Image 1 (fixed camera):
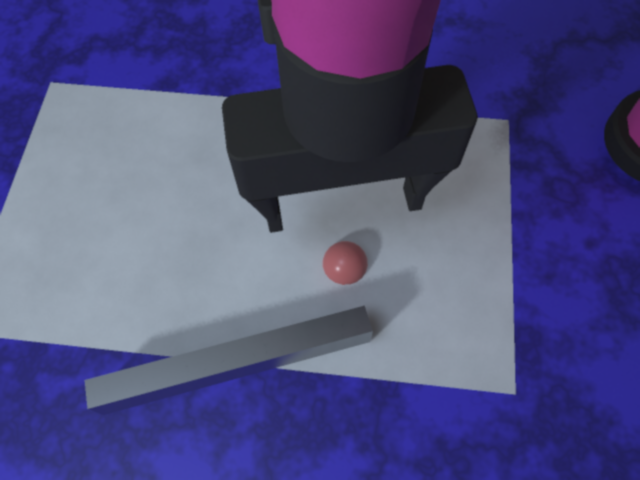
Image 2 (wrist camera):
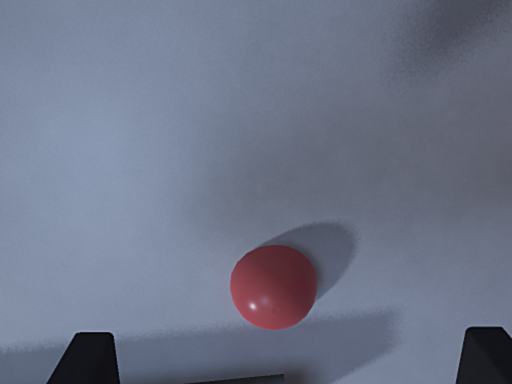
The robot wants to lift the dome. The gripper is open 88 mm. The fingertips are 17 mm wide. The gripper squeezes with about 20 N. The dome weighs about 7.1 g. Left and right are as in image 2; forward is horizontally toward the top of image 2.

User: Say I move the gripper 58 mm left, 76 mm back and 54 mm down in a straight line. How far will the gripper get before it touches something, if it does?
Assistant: About 76 mm
